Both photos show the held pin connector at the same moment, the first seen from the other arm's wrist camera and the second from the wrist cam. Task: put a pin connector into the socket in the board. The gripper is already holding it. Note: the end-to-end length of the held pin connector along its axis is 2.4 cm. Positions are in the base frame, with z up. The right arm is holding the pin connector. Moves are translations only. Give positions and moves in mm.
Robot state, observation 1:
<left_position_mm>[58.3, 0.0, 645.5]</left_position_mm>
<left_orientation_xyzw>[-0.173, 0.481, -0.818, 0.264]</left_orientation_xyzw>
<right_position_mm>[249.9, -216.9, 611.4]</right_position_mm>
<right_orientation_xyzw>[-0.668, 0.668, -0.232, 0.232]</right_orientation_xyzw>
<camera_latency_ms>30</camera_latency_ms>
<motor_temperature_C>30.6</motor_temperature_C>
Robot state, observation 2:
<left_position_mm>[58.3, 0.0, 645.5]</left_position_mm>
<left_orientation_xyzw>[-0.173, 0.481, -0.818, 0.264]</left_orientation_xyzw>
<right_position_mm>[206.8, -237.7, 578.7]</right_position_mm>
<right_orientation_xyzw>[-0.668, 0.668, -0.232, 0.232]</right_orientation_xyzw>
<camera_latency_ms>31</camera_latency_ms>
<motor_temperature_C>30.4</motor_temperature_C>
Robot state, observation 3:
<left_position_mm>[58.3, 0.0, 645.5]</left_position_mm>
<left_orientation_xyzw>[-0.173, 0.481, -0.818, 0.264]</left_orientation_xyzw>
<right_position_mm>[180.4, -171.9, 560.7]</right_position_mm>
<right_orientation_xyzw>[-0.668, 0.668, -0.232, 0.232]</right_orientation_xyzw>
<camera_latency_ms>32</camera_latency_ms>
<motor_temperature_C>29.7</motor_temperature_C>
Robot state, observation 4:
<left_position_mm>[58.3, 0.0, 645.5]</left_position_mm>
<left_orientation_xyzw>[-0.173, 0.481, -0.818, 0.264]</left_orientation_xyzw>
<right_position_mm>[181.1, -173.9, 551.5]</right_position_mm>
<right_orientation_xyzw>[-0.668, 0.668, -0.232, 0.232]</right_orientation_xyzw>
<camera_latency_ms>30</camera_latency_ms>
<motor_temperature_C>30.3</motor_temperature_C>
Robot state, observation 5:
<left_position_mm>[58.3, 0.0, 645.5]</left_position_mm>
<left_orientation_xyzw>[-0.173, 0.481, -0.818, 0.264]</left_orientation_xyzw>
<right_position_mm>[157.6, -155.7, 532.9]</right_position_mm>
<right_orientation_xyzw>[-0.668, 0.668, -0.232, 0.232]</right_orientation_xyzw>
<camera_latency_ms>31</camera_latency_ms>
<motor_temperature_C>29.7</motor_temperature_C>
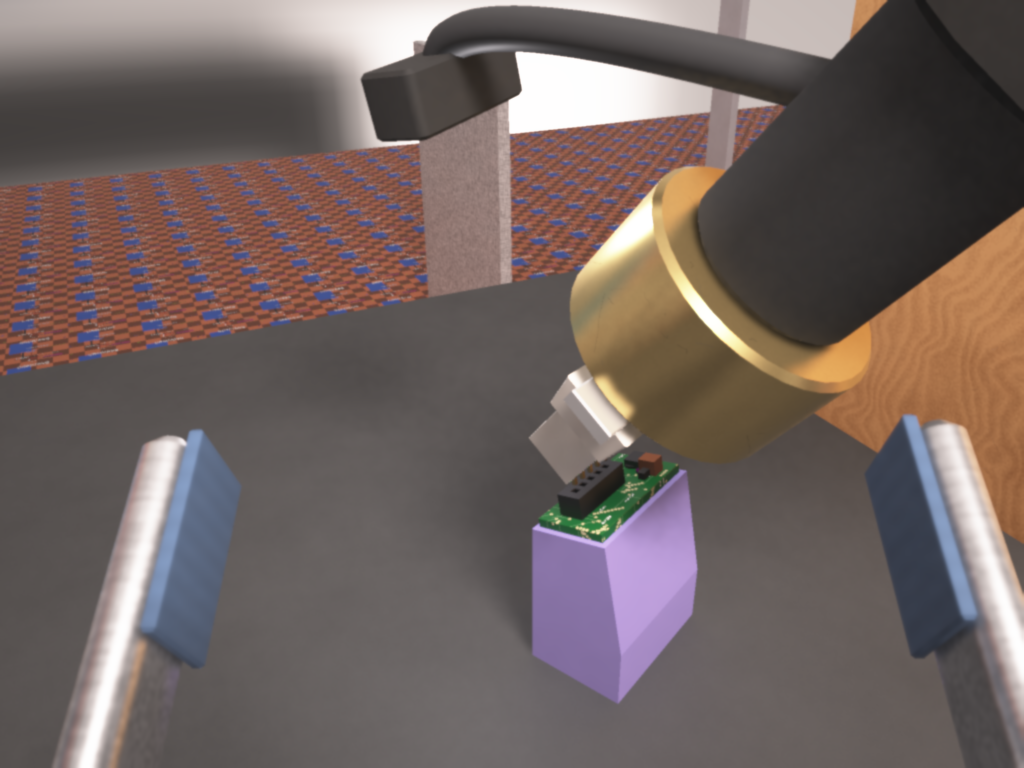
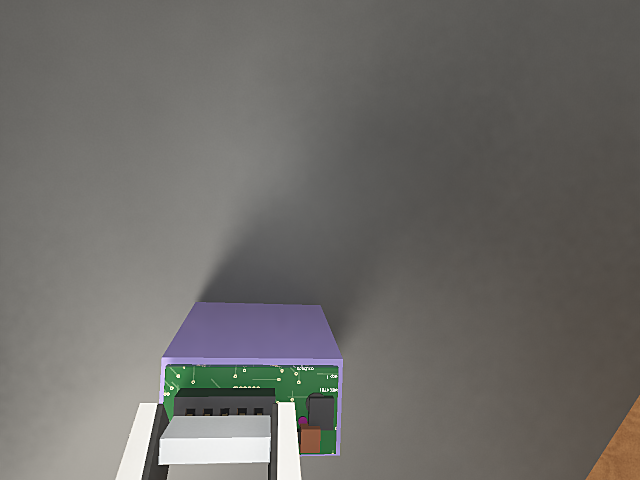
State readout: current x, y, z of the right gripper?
[157.6, -155.7, 532.9]

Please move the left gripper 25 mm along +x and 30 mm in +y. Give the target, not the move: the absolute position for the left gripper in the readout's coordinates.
[83.3, 30.0, 645.5]
